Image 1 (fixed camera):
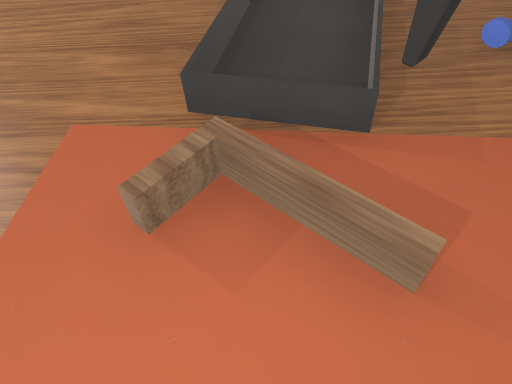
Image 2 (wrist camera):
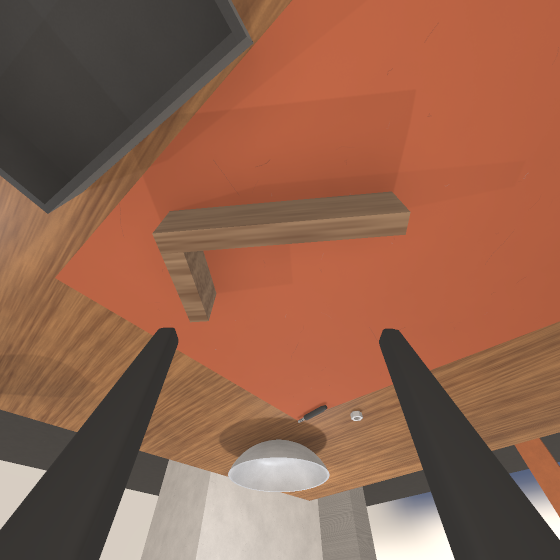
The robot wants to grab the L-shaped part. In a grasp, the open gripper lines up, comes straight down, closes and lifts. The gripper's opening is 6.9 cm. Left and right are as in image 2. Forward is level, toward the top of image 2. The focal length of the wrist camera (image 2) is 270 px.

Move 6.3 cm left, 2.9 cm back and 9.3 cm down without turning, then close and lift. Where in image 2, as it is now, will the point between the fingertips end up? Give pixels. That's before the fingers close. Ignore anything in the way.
(185, 256)

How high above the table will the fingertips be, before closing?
1.8 cm

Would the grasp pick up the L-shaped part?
Yes

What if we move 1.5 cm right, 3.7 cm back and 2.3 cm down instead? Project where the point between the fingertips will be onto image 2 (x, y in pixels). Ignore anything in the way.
(309, 347)

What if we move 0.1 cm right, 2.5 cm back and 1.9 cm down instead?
(281, 339)
